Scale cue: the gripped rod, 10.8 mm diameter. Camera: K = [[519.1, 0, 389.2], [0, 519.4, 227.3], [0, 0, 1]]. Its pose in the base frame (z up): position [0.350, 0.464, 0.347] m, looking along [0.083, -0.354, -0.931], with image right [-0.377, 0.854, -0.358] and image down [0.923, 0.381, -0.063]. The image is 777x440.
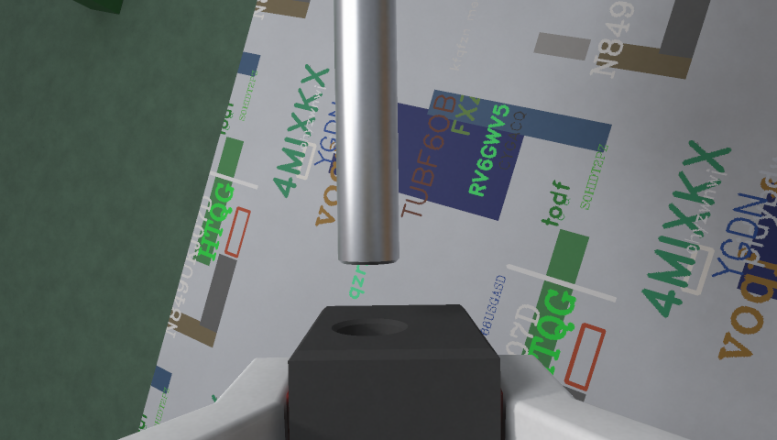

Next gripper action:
It's lined up and straight, so slide it straight in.
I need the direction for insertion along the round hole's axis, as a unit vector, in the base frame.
[0.92, 0.38, -0.10]
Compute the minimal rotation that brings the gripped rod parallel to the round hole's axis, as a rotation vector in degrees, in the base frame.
[0, 0, 0]
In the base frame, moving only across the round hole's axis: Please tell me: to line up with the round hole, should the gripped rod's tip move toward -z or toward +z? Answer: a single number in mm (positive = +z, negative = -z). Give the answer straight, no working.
0.0
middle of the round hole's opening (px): (369, 326)
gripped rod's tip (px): (368, 262)
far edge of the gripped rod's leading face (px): (368, 259)
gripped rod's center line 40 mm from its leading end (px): (365, 32)
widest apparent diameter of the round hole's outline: 67 px
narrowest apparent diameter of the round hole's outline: 15 px
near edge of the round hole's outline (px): (369, 334)
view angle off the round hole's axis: 77 deg
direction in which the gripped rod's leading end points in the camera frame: [0.01, 1.00, 0.04]
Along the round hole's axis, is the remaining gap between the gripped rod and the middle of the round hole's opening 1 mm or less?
no
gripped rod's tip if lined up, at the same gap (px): (368, 262)
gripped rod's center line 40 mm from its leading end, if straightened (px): (365, 32)
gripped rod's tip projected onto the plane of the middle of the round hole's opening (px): (369, 326)
